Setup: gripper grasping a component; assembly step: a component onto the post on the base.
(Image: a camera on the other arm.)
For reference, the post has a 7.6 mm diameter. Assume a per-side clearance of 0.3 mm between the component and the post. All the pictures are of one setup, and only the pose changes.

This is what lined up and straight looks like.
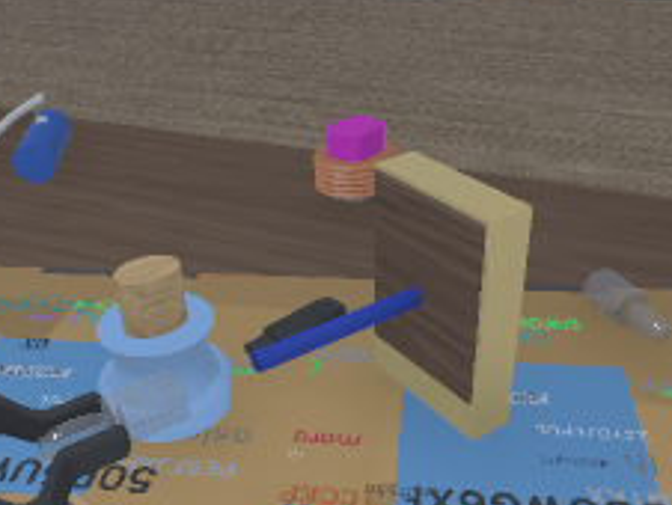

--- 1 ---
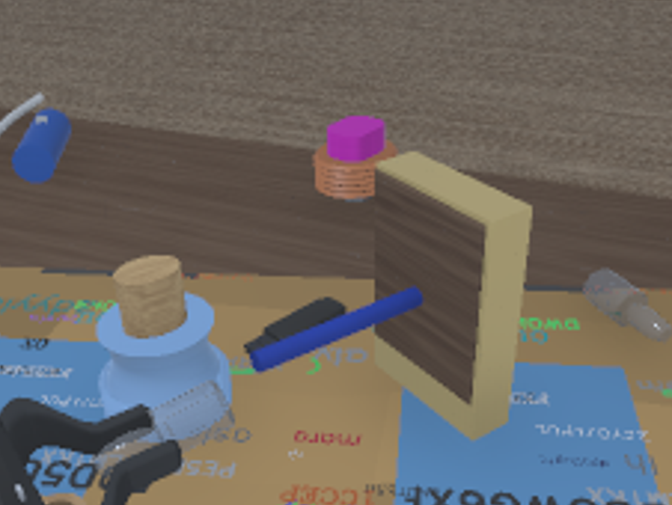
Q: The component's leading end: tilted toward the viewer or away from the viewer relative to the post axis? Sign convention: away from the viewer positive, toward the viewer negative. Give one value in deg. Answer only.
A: -11
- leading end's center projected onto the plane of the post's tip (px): [263, 384]

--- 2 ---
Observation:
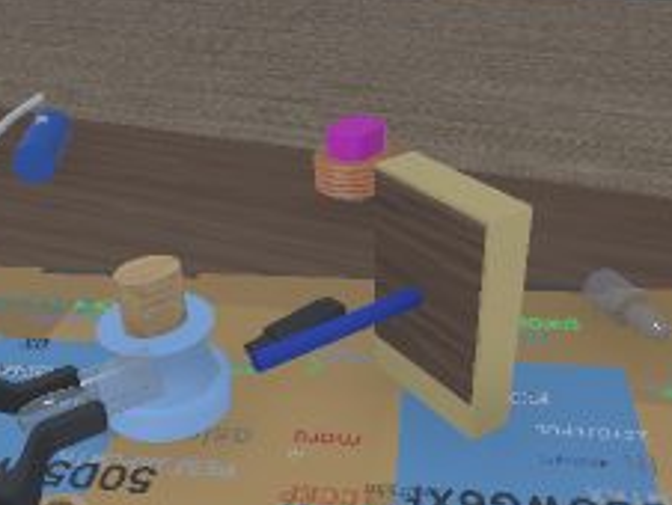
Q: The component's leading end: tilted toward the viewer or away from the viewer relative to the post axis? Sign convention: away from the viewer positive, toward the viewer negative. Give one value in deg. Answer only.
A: -15
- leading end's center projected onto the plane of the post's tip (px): [242, 336]

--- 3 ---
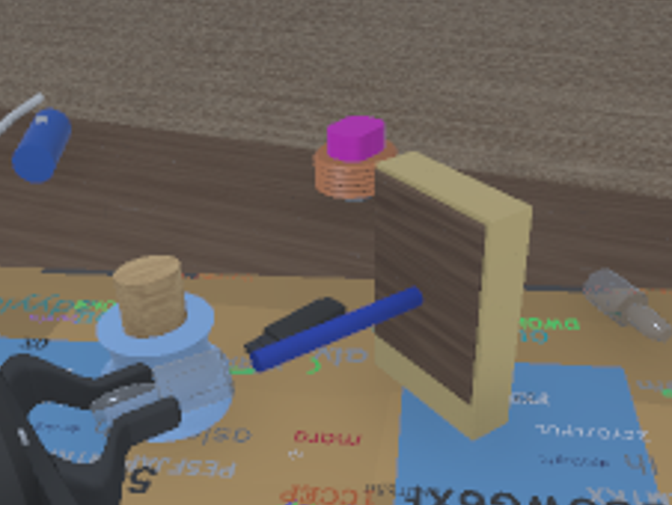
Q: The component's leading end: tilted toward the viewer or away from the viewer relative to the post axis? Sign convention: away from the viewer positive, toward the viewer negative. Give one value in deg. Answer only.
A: -13
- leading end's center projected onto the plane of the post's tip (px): [252, 361]

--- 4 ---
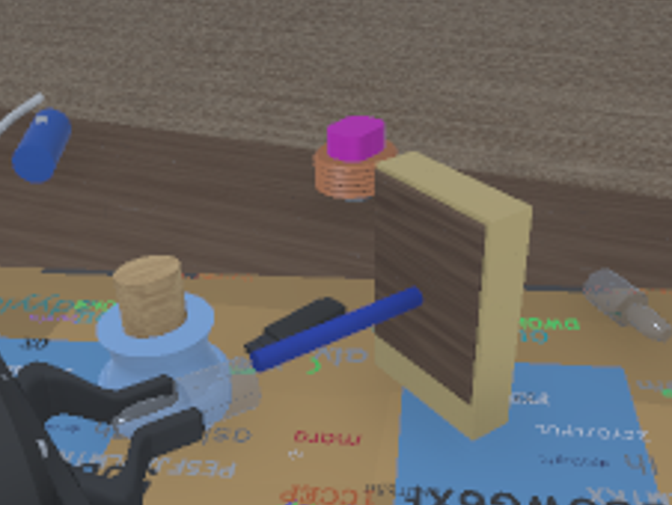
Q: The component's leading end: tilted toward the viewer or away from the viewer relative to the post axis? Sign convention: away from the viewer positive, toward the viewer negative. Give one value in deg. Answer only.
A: 3
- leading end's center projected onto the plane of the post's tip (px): [270, 372]
